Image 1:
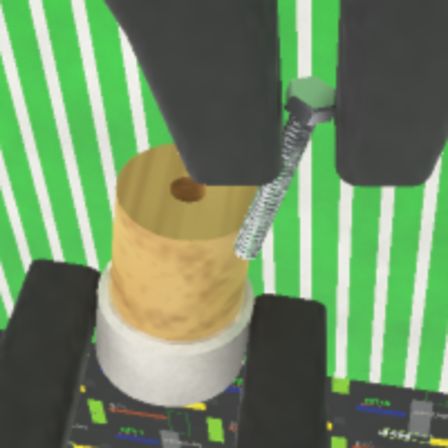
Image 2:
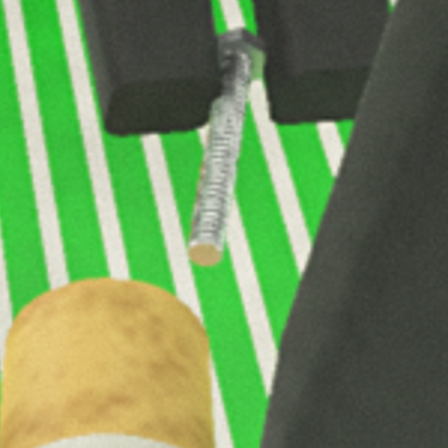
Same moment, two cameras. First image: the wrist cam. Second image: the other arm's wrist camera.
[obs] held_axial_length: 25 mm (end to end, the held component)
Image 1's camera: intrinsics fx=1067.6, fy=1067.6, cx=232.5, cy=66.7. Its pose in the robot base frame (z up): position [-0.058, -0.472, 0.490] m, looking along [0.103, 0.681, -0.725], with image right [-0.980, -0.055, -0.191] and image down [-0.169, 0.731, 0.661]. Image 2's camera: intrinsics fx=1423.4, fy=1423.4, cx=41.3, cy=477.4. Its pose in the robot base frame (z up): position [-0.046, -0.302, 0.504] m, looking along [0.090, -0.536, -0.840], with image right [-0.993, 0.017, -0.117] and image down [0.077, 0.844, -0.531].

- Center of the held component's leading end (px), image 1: (246, 249)
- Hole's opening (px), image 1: (188, 189)
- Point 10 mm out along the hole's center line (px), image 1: (195, 124)
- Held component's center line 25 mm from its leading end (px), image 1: (314, 91)
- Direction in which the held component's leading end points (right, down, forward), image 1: [-0.25, 0.72, 0.65]
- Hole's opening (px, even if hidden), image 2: (106, 354)
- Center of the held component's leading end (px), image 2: (204, 254)
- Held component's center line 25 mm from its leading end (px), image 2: (238, 48)
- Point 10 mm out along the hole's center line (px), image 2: (106, 274)
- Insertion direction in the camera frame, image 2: [-0.03, 0.77, -0.64]
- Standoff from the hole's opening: 1.3 mm
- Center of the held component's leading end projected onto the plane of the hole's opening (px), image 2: (205, 265)
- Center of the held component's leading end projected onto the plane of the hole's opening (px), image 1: (244, 258)
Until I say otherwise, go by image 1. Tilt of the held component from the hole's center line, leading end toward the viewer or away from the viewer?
Away
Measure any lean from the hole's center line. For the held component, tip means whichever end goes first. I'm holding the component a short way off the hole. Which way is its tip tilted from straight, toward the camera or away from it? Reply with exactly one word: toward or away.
away
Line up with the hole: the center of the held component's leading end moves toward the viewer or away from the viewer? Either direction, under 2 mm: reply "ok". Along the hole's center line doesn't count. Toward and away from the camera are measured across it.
Away
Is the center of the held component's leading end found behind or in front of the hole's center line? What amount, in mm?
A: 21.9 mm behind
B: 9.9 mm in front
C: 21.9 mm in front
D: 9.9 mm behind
B
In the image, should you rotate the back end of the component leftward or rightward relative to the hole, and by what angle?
Leftward, 9.1°
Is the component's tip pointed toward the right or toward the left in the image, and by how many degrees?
Toward the left, 9.1°
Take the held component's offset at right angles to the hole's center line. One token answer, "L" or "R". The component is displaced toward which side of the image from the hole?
R
